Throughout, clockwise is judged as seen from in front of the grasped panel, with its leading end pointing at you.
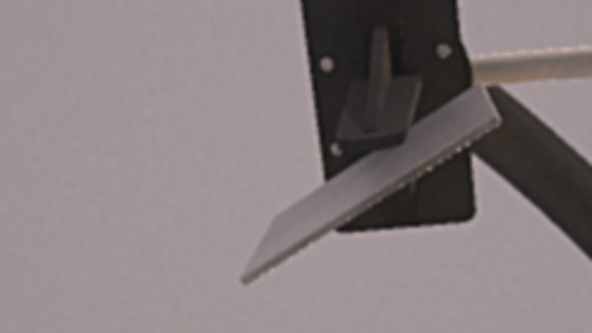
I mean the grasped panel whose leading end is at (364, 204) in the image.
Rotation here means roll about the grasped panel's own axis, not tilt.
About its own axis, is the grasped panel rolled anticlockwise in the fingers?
yes
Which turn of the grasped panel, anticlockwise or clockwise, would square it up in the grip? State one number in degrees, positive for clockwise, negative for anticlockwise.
+28
